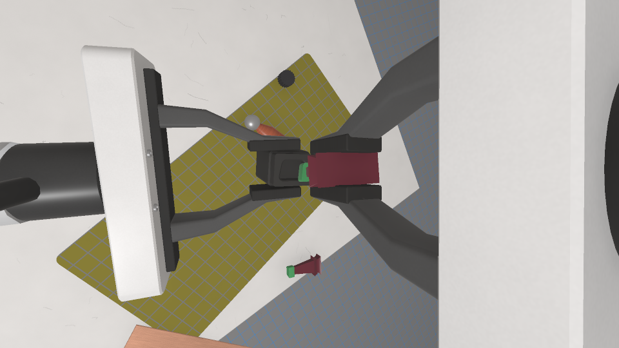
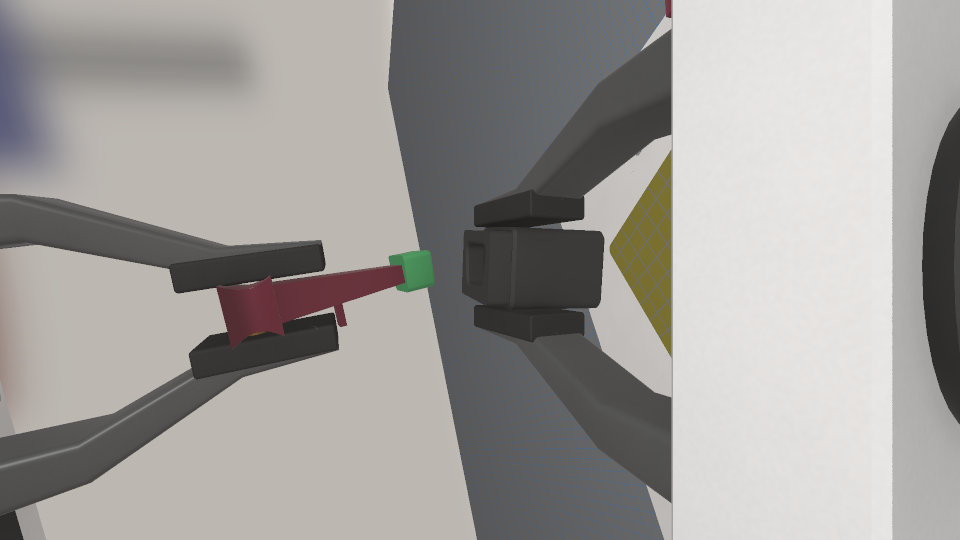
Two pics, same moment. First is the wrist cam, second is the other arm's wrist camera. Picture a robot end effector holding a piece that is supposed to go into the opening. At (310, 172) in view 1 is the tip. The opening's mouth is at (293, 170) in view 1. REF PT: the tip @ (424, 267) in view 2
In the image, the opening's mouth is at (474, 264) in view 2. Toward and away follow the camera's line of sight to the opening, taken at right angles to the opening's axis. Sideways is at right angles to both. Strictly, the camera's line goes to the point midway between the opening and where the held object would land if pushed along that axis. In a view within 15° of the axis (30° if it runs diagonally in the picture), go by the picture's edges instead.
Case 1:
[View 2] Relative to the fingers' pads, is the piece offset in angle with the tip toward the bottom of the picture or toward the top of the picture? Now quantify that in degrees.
2 degrees up
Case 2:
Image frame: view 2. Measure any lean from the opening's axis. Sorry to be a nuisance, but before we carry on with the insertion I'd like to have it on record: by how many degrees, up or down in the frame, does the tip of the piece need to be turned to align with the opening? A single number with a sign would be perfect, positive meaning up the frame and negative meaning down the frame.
-13°
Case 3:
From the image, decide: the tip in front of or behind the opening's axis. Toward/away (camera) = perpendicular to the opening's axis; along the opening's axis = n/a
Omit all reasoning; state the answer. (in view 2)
behind
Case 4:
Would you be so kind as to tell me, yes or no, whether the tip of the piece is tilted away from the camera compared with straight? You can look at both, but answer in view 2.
Yes
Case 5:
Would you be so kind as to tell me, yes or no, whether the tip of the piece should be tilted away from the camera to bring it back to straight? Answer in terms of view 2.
No
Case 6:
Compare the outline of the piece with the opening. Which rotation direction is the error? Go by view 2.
Counterclockwise
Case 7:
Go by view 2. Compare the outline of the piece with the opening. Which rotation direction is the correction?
Clockwise
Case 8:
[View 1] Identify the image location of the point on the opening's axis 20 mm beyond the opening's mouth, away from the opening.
(305, 175)
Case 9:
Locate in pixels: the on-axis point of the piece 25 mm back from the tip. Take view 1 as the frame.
(323, 170)
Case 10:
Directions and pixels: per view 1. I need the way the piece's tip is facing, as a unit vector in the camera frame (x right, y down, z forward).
[-0.32, 0.03, 0.95]
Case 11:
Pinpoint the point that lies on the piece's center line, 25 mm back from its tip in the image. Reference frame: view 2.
(352, 283)
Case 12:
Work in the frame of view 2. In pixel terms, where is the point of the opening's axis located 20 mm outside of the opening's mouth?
(417, 264)
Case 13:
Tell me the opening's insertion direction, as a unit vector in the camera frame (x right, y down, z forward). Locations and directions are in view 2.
[0.95, 0.01, 0.32]
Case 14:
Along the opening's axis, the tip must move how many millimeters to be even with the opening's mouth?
16.5 mm
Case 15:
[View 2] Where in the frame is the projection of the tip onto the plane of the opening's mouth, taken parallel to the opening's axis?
(470, 268)
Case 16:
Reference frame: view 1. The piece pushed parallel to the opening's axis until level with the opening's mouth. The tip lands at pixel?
(300, 168)
